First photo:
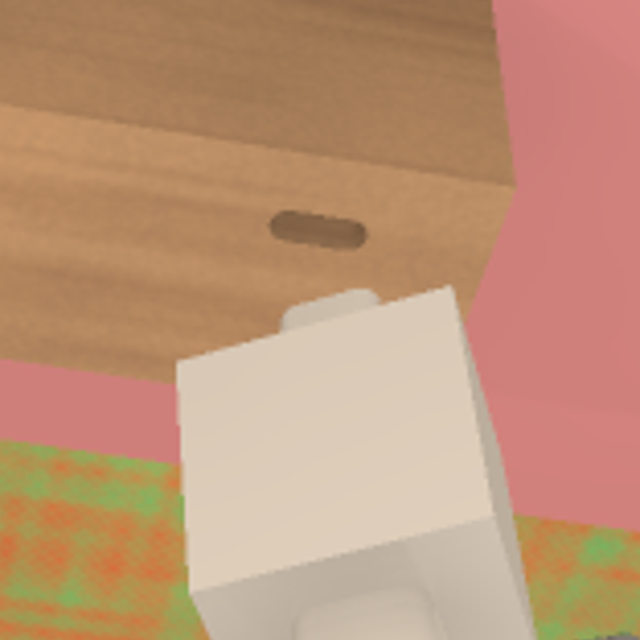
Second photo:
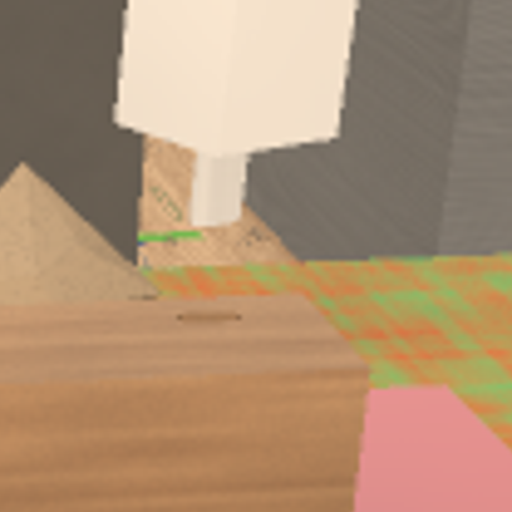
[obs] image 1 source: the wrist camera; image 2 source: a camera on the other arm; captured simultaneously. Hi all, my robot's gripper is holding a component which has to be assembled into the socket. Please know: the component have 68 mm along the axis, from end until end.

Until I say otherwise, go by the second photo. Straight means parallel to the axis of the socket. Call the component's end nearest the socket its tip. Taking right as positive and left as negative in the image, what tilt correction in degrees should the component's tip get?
2°
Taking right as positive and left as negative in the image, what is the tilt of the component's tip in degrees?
-2°
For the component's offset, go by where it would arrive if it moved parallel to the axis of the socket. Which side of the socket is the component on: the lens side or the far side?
the far side
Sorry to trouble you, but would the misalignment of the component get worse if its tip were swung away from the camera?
No
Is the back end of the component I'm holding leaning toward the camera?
No.
